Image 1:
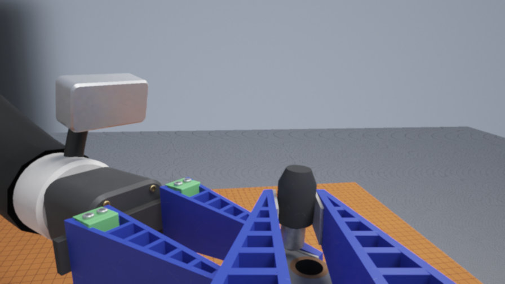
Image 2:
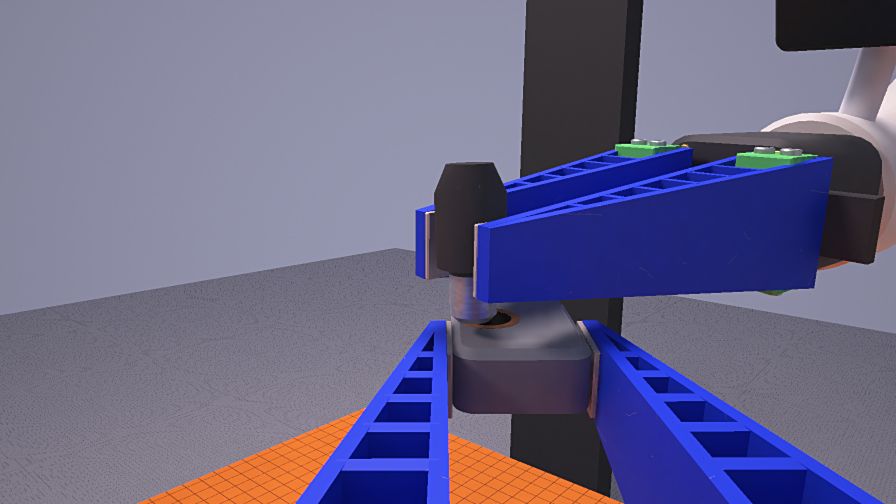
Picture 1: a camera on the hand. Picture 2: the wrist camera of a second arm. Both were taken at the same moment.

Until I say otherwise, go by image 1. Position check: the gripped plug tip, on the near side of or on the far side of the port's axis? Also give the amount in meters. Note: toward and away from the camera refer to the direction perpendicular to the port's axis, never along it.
0.0099 m to the far side
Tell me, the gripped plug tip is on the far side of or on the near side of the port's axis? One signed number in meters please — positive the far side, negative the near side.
0.0099
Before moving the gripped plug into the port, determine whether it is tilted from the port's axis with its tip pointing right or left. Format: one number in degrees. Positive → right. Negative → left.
-2.9
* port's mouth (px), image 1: (309, 267)
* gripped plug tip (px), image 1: (291, 246)
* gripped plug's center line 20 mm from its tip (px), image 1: (295, 207)
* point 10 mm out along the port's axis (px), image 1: (310, 247)
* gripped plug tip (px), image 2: (473, 319)
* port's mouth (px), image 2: (488, 317)
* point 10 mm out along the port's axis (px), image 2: (489, 282)
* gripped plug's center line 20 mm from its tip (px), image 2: (471, 241)
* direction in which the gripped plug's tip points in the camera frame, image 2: [0.03, 0.98, 0.19]
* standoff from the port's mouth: 0.0038 m
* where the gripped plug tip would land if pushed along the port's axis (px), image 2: (473, 333)
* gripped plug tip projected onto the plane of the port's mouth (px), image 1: (291, 253)
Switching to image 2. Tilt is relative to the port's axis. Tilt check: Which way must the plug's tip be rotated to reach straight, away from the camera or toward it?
The tip must be rotated 2.1° away from the camera.
